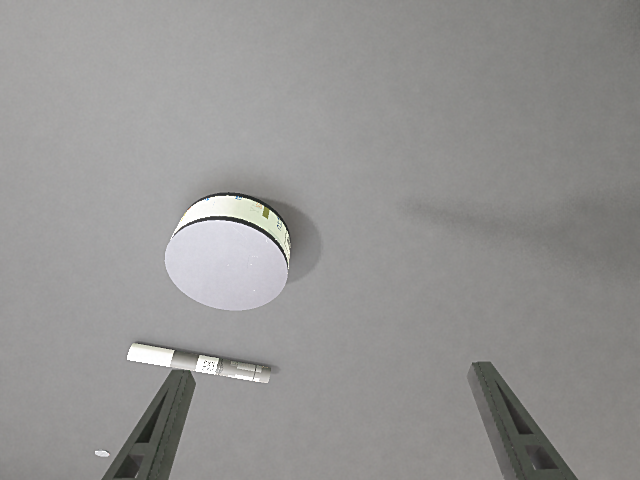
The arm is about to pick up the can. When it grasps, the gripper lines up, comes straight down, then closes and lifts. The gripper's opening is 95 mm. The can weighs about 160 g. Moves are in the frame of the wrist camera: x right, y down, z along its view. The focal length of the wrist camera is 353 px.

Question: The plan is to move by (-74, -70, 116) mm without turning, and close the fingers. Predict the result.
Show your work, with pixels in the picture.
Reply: Open fingertips: (145, 205) and (285, 201)
Their height above the table: 15 mm
Way in: clear.
The fingers overlap it by 20 mm from their tips.
They only catch its edge, so the first finger pushes it aside.
Answer: A finger catches its edge, and pushes it aside.

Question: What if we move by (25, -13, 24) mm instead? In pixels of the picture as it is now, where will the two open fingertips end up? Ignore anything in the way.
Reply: (274, 323) and (504, 316)

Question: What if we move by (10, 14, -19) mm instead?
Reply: (205, 450) and (532, 442)
